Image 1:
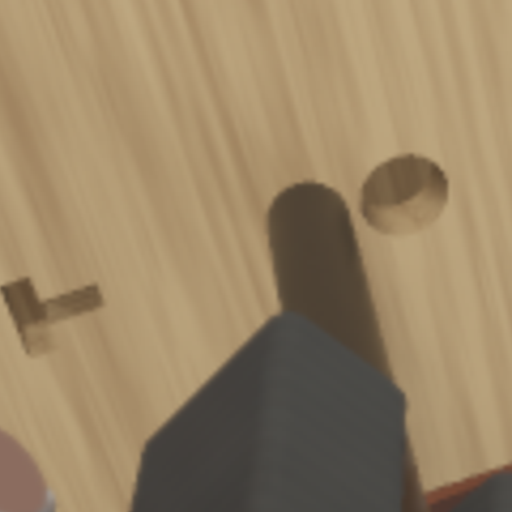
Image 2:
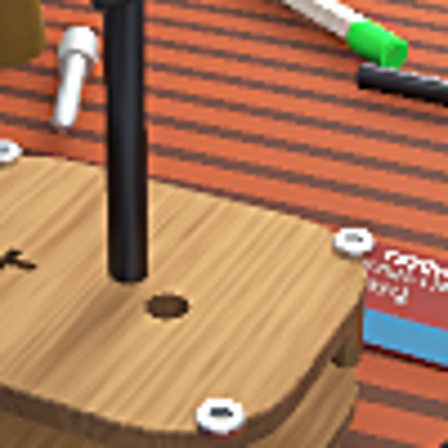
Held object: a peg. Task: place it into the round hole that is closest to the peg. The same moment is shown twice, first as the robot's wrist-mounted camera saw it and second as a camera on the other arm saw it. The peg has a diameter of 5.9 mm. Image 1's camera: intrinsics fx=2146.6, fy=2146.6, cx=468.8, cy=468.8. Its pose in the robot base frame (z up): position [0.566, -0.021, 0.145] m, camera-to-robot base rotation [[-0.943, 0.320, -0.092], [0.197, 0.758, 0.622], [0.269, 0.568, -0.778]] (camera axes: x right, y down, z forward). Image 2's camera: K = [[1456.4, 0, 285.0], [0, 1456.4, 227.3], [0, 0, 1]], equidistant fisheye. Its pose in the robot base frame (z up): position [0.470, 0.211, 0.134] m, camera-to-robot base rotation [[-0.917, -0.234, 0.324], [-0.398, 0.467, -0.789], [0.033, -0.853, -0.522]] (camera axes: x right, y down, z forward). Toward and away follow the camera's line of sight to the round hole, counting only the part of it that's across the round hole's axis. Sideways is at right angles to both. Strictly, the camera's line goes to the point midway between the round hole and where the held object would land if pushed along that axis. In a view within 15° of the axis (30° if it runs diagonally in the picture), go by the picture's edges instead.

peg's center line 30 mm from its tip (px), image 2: (125, 78)
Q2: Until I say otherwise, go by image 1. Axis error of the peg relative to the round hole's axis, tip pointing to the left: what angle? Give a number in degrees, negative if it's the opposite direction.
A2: -4
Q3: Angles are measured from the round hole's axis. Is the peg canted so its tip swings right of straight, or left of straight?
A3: Right
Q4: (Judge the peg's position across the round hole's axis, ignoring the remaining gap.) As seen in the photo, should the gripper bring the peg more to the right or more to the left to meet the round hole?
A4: It should bring it more to the right.
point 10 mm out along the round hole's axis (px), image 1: (440, 265)
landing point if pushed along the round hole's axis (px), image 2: (129, 288)
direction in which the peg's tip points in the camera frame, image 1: [-0.14, -0.45, 0.88]
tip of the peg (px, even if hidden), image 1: (308, 220)
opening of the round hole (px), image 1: (404, 196)
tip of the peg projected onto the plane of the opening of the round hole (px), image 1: (302, 207)
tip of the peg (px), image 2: (128, 277)
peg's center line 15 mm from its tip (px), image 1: (325, 302)
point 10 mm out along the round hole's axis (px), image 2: (166, 248)
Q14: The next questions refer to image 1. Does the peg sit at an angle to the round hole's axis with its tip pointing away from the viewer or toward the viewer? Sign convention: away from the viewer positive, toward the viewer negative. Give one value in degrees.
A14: 11
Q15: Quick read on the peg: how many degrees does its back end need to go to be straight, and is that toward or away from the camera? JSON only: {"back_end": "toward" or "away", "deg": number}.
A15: {"back_end": "away", "deg": 11}
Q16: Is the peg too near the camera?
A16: Yes
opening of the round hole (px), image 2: (167, 306)
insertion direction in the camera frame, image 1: [-0.27, -0.57, 0.78]
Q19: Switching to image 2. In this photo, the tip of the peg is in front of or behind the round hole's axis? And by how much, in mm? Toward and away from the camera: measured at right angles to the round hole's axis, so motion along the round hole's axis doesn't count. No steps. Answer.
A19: behind, 4.9 mm
